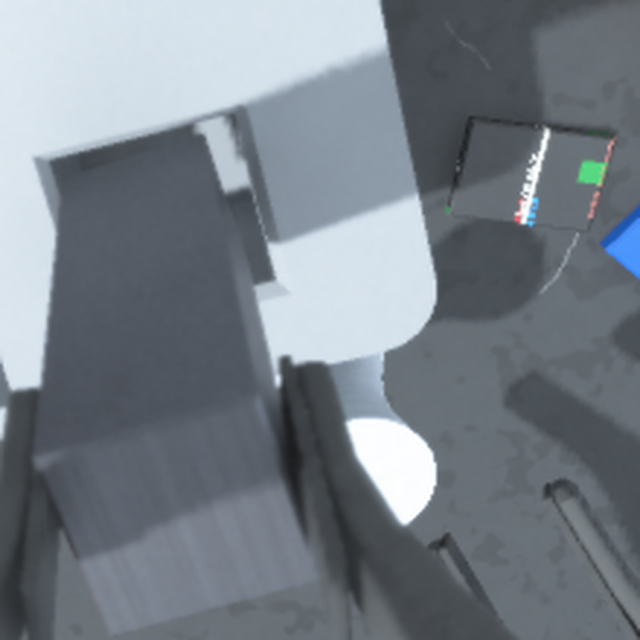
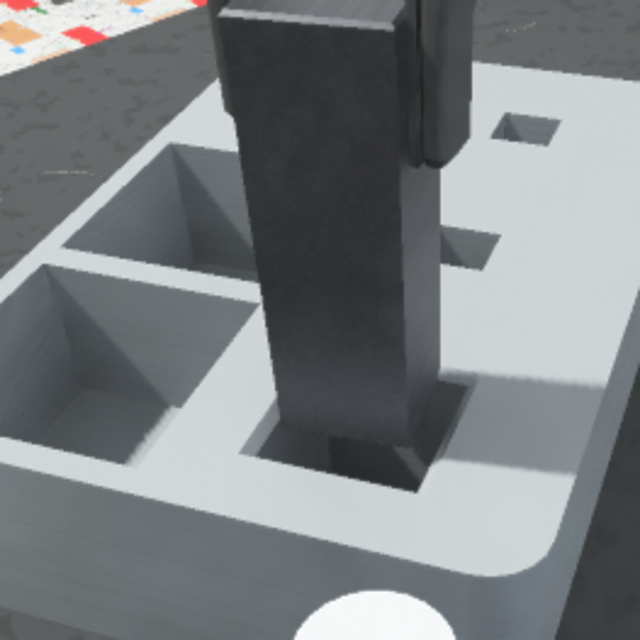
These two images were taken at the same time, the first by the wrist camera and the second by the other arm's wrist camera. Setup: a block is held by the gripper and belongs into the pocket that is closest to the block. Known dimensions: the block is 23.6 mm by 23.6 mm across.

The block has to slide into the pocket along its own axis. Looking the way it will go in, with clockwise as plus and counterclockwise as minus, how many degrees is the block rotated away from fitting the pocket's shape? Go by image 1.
-3.9°

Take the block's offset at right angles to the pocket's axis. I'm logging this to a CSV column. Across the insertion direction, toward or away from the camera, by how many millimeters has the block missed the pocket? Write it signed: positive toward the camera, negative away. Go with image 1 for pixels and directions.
2

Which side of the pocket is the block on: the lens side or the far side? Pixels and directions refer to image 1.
the lens side

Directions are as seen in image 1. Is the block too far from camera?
No

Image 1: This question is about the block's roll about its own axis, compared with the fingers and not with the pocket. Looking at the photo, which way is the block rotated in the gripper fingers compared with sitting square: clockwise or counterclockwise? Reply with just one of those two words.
counterclockwise

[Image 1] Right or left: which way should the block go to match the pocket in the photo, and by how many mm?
Right, 1 mm

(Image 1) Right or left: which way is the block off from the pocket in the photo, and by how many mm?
Left, 1 mm

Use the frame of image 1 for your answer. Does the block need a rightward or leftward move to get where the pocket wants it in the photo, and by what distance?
Rightward, 1 mm
